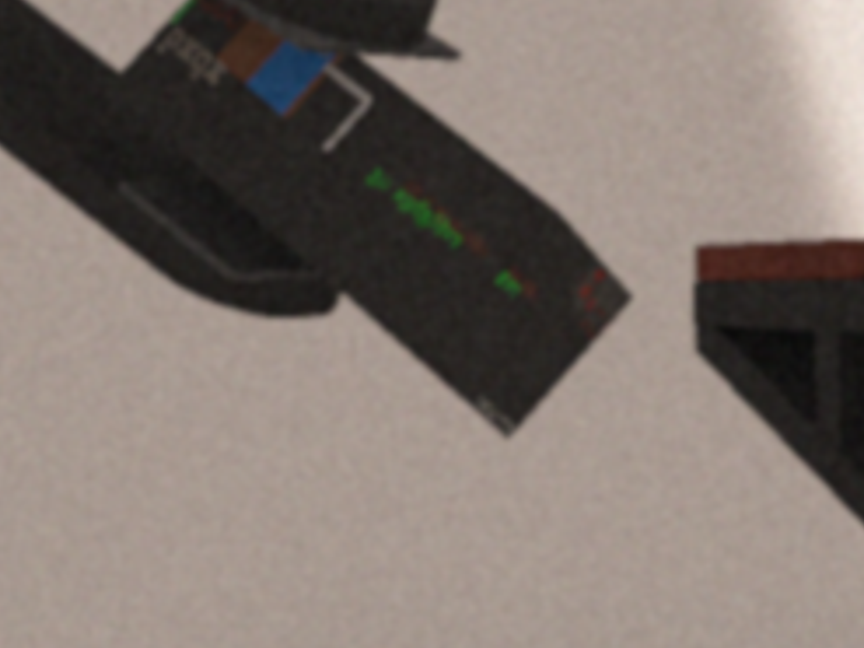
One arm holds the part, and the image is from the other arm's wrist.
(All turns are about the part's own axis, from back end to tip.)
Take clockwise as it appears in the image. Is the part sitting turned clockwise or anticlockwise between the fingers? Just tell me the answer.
Clockwise
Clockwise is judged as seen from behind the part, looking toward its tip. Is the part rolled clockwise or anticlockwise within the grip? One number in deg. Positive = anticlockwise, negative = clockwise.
31
